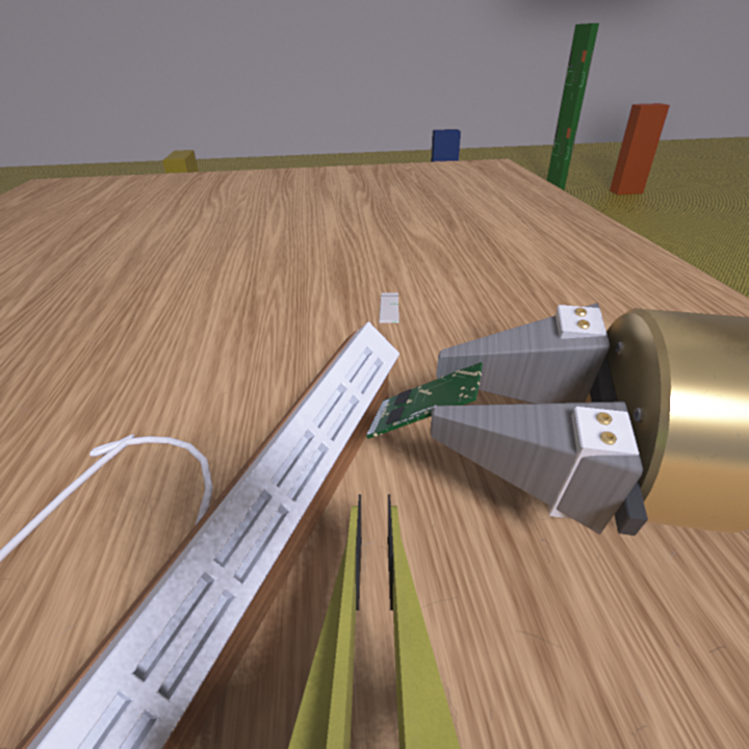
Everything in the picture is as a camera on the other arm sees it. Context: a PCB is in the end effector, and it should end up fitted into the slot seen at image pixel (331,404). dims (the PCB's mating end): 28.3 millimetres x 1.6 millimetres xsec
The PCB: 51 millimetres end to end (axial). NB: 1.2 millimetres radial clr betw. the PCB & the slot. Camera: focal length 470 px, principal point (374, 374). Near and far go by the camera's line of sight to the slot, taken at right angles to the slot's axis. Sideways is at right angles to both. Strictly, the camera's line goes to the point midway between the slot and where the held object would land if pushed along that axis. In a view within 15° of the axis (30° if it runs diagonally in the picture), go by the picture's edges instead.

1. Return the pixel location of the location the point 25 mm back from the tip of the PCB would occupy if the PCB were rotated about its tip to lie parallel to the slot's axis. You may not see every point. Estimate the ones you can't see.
(414, 394)
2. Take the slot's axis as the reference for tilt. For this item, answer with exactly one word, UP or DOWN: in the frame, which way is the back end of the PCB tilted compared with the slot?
DOWN
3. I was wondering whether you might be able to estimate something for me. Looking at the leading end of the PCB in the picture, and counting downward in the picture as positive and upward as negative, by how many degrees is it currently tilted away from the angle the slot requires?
-10°
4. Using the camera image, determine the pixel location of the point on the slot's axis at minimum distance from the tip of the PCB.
(348, 391)
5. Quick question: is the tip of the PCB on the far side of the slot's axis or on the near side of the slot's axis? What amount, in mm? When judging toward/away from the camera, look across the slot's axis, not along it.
4.5 mm to the far side
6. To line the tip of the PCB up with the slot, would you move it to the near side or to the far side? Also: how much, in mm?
4.5 mm to the near side
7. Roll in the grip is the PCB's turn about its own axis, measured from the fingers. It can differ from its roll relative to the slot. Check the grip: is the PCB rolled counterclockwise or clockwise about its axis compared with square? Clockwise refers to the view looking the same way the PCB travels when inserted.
Clockwise
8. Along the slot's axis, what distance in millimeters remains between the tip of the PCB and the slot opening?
13.3 mm
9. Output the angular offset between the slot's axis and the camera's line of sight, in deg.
45
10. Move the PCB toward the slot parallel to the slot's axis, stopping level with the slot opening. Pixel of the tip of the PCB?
(357, 430)
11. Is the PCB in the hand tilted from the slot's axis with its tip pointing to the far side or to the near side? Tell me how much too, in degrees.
10° to the near side
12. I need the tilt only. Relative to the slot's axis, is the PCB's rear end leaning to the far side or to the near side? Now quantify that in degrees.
10° to the far side
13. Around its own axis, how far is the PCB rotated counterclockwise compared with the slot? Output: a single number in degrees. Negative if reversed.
-1
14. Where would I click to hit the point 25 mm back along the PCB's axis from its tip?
(423, 400)
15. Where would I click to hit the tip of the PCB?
(375, 418)
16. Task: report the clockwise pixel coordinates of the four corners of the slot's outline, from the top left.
(342, 382), (347, 388), (320, 428), (313, 422)
